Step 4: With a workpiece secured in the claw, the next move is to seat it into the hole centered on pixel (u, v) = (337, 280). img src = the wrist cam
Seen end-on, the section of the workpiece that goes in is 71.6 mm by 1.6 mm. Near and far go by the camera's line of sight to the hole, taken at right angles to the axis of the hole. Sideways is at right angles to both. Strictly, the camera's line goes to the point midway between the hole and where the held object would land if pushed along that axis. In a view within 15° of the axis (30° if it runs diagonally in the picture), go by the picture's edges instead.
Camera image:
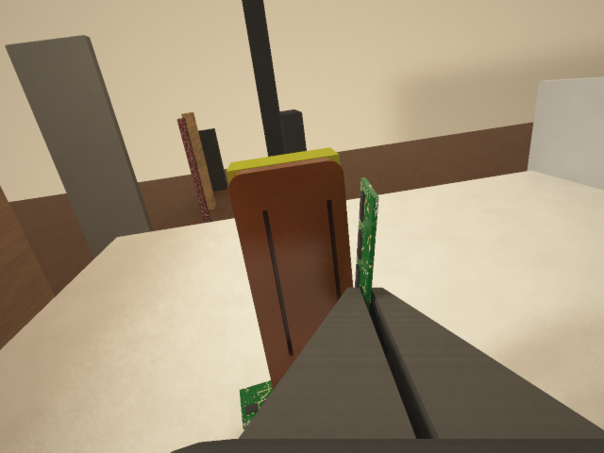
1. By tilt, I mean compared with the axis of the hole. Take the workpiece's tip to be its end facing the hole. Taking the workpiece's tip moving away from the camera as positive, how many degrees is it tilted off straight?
8.2°
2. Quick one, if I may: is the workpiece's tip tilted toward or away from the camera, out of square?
Away
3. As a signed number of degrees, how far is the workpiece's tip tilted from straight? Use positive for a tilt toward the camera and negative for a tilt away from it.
-8.2°
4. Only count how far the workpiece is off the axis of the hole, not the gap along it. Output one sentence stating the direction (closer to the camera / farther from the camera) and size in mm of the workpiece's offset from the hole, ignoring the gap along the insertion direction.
The workpiece is 4.5 mm closer to the camera.
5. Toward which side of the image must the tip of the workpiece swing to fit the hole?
Left
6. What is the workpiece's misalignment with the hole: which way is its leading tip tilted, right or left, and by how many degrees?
Right, 7.8 degrees
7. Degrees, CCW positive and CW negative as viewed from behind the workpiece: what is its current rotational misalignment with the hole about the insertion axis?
-7.9°
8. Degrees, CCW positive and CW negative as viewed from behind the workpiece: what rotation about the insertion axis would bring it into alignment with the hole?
7.9°
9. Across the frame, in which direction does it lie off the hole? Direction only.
right
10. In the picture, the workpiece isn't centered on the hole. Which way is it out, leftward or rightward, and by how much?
Rightward, 10.6 mm
